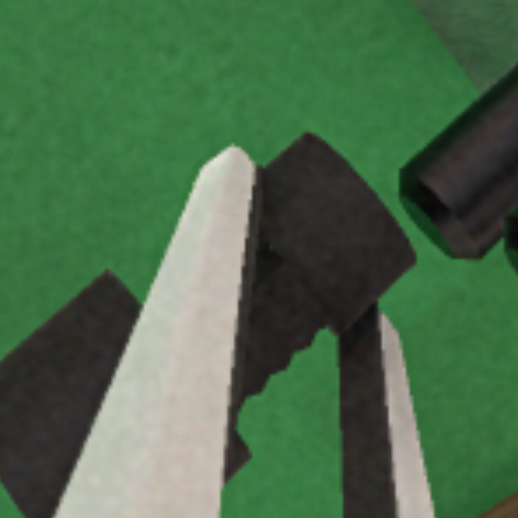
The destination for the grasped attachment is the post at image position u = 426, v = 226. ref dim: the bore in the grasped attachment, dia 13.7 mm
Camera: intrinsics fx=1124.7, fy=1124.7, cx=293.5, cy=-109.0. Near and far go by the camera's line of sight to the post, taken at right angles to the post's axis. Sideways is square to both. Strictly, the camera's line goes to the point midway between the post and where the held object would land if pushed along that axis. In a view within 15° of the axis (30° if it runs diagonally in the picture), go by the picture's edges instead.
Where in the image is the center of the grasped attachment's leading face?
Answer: (360,195)
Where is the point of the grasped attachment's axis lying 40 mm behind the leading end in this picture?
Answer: (44,482)
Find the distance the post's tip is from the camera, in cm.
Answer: 13.2 cm
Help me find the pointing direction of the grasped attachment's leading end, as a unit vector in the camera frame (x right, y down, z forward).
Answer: [0.76, -0.60, 0.27]
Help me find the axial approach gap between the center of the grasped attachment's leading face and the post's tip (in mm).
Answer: 5.0 mm
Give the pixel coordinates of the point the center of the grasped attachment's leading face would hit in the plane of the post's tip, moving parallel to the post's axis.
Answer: (395,163)
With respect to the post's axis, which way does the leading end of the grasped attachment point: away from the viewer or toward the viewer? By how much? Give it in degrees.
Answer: 0 deg
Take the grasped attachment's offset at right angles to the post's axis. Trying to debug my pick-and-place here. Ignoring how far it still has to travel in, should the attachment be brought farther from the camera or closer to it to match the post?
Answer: Farther
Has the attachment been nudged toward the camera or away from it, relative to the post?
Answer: Toward it
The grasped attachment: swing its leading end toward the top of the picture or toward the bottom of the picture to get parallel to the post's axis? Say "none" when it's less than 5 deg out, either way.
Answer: none
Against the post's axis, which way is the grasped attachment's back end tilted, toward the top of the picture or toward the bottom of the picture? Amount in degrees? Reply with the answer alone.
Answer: 0 deg
